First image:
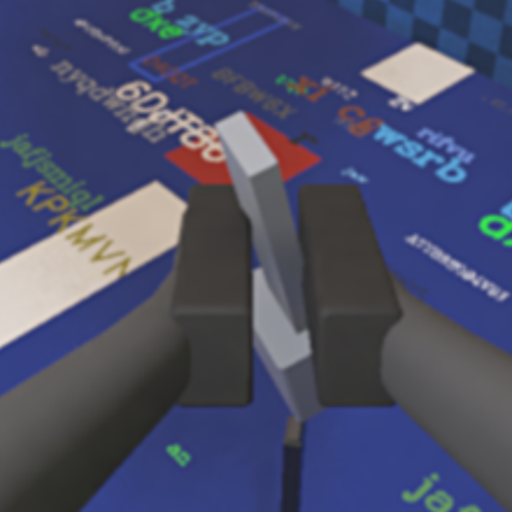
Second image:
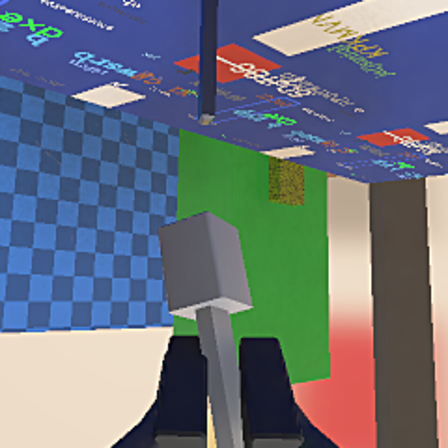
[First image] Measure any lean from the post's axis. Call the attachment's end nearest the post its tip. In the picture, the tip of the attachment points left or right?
right

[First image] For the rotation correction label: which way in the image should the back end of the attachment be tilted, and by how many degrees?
Right, 9°

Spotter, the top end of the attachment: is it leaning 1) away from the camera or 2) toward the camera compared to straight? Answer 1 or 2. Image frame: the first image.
2

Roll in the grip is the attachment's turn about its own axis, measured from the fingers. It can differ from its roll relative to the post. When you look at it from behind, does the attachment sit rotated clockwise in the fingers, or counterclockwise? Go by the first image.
counterclockwise

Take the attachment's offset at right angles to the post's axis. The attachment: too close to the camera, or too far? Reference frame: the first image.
Too close

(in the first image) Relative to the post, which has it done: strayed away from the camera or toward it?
toward

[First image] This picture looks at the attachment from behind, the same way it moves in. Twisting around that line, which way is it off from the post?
Counterclockwise.

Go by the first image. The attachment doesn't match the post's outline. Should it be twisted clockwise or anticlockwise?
clockwise

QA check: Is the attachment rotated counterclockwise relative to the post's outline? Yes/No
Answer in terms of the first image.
Yes

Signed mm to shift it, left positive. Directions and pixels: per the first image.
1.7 mm
